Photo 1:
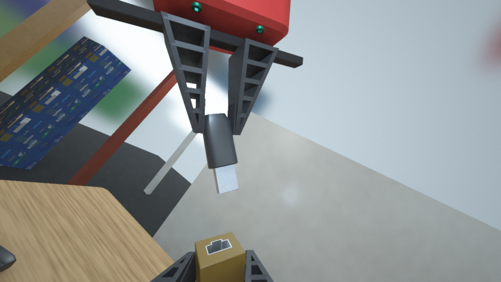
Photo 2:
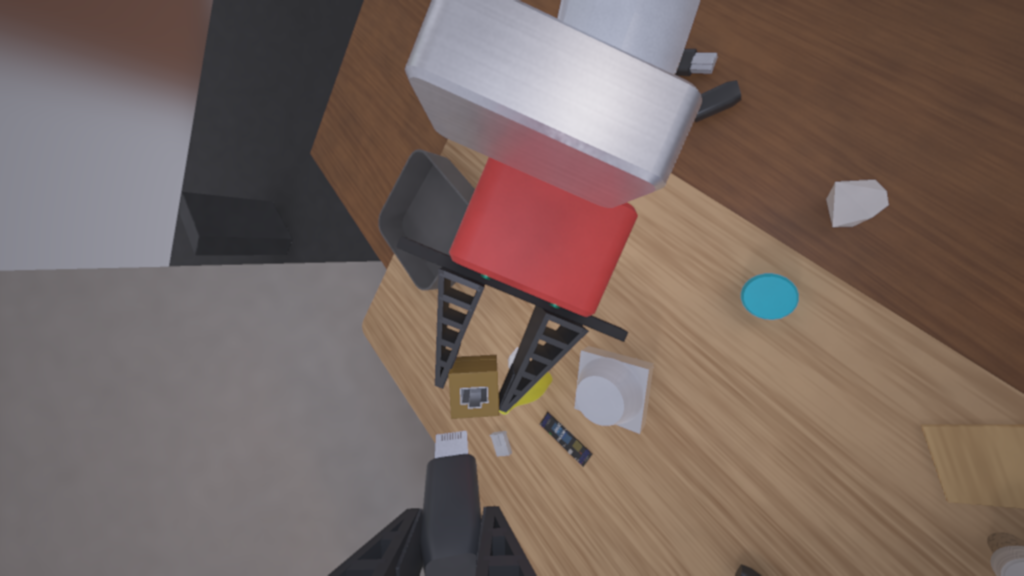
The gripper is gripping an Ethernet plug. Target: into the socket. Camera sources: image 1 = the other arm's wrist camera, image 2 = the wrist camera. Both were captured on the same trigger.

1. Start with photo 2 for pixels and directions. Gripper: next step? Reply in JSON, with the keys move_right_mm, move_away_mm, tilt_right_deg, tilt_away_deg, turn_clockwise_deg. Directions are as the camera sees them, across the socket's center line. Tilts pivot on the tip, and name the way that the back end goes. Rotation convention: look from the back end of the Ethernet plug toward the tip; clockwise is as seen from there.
{"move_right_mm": 6.8, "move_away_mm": -4.8, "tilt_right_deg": -7, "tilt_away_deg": -8, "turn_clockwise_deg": 0}
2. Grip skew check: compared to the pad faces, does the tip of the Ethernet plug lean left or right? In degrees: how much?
left, 10 deg
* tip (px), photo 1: (227, 191)
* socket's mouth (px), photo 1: (218, 246)
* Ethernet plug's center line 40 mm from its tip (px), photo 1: (216, 126)
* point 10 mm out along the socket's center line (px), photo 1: (218, 228)
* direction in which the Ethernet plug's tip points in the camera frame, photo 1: [0.20, 0.97, -0.13]
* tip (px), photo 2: (452, 439)
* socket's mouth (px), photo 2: (474, 395)
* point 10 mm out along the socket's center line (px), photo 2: (473, 406)
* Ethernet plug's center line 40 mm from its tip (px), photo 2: (452, 544)
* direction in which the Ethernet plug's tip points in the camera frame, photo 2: [-0.18, -0.26, 0.95]
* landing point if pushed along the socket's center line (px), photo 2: (458, 403)
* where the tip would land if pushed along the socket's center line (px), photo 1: (229, 239)
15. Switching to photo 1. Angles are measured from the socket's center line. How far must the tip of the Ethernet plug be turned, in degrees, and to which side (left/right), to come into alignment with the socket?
8 degrees, left
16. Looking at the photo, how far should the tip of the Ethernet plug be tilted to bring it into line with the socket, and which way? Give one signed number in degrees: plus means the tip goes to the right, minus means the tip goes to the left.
-8°
